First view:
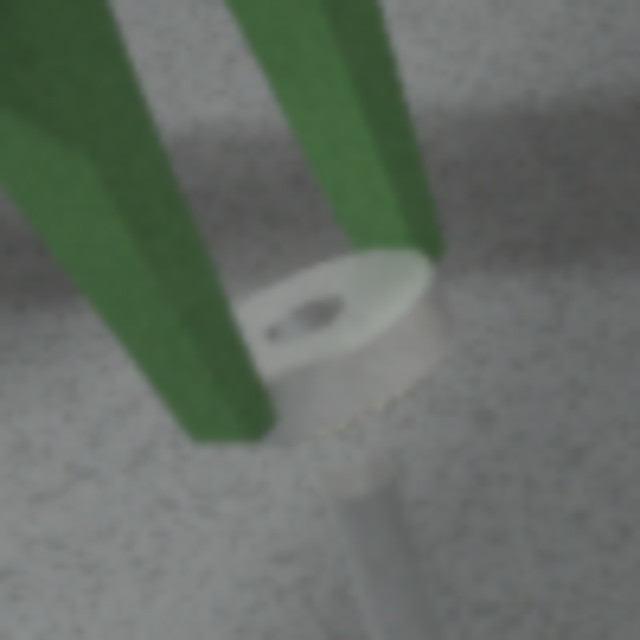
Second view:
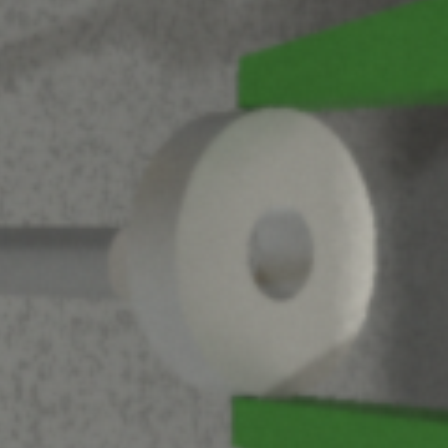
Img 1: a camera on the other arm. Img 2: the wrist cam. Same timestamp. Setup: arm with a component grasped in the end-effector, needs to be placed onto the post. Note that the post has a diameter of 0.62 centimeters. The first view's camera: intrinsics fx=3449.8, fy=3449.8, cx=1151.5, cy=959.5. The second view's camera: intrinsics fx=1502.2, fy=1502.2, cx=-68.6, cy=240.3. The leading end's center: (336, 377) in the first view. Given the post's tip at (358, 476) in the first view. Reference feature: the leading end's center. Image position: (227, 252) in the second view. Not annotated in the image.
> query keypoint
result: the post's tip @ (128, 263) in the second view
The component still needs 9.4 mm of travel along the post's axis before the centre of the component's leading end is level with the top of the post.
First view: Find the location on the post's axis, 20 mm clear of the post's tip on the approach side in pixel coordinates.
(296, 275)
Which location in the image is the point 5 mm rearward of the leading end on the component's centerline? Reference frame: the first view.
(309, 325)
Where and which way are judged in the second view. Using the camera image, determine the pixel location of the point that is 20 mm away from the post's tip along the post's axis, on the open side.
(352, 270)
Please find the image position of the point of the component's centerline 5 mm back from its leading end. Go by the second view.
(275, 252)
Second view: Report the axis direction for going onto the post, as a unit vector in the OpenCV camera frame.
[-0.76, -0.01, 0.65]
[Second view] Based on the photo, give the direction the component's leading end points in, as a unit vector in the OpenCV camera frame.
[-0.58, -0.01, 0.82]
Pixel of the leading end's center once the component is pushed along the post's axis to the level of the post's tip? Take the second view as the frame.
(128, 250)
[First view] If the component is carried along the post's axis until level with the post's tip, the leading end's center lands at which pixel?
(365, 469)
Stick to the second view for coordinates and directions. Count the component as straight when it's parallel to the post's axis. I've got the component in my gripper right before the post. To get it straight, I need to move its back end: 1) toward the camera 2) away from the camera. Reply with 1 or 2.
2
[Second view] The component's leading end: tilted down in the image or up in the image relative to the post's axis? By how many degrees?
0.1° down
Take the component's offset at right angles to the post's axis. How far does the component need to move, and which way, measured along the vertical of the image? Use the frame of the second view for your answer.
1.2 mm toward the bottom
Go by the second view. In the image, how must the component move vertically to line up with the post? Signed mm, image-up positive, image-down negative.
-1.2 mm
